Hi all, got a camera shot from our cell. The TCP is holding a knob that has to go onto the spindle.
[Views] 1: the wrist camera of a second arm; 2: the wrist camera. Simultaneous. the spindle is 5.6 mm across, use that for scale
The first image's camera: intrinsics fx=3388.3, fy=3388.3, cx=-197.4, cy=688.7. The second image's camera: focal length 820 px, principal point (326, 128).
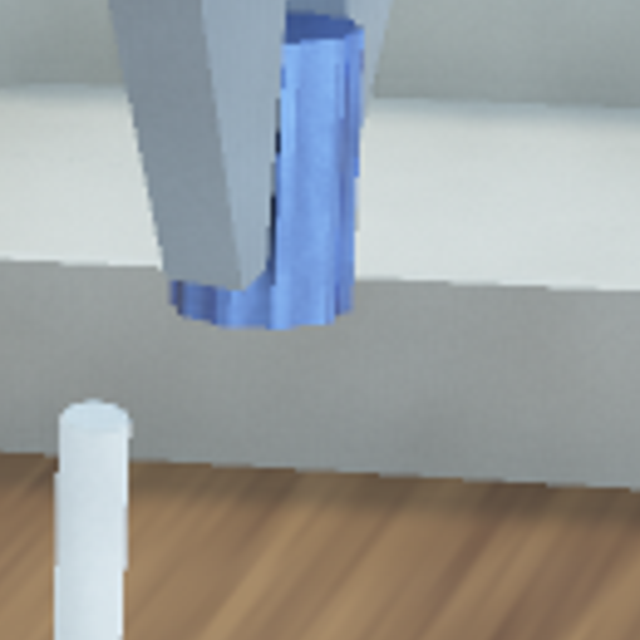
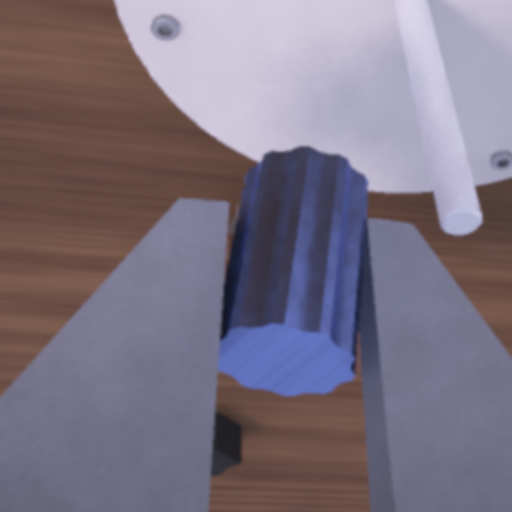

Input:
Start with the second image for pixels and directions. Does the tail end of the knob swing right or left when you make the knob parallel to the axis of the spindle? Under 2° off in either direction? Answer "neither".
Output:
right

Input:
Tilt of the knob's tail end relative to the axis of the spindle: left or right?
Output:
left

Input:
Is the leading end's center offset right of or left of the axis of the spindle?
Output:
left

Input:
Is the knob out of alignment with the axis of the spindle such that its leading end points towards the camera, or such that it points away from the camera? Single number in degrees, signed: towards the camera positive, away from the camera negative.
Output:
1

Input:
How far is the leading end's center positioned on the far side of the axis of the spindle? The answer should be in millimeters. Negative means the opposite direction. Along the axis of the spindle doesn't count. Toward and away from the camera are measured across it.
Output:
-13.3
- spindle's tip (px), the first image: (94, 415)
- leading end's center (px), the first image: (260, 305)
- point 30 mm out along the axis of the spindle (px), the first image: (106, 53)
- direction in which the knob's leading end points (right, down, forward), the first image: [0.01, 0.93, 0.36]
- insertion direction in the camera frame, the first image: [0.01, 0.86, 0.50]
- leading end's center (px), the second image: (307, 187)
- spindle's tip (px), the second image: (461, 223)
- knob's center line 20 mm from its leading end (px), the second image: (286, 333)
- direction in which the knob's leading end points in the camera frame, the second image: [0.09, -0.72, 0.69]
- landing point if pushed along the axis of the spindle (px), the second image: (306, 178)
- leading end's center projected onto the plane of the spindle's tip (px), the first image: (259, 323)

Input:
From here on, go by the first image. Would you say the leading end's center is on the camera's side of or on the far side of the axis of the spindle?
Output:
far side

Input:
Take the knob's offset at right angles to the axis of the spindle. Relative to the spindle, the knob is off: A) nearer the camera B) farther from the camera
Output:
B
